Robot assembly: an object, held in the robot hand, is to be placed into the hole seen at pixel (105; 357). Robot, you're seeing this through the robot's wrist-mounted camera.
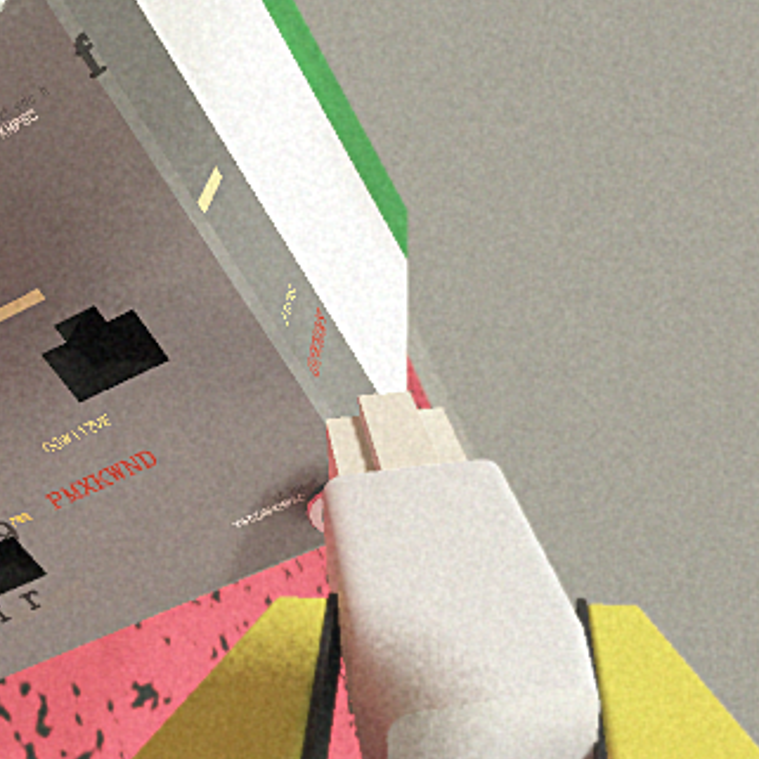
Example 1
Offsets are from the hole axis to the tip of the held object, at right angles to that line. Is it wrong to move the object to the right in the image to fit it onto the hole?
Yes
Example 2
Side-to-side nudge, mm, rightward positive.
-29.7 mm
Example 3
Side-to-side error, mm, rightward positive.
29.7 mm
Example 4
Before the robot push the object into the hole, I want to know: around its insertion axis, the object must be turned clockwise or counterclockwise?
Counterclockwise
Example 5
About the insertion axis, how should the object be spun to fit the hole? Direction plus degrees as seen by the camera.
CCW 26°
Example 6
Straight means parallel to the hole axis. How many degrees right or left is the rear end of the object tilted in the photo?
8° right.
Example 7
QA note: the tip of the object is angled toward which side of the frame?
Left
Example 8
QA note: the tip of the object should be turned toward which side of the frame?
Right
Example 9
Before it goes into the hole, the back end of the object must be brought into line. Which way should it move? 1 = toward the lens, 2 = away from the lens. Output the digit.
2
